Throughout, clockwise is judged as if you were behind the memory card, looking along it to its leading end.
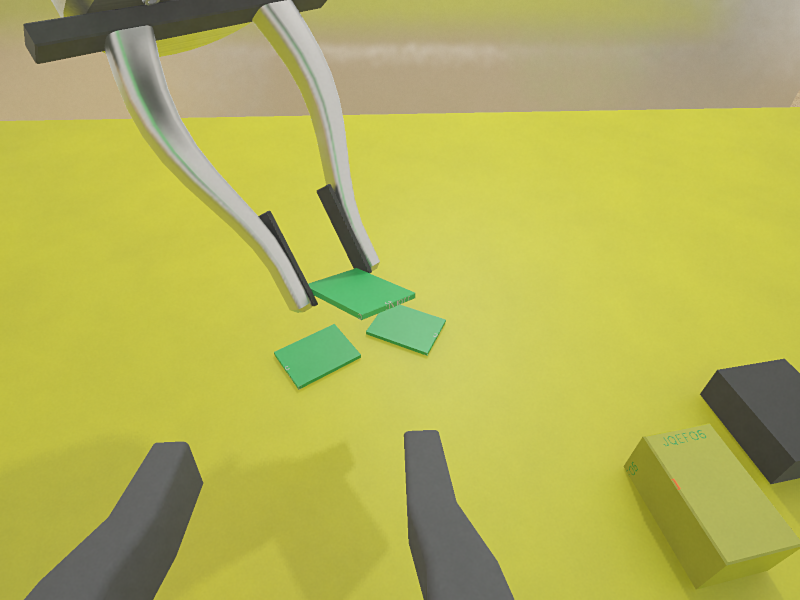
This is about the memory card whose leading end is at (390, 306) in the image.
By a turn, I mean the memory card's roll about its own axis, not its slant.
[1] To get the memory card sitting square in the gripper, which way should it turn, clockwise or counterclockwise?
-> Clockwise
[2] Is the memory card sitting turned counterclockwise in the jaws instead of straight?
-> Yes
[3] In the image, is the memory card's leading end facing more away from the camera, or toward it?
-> Toward
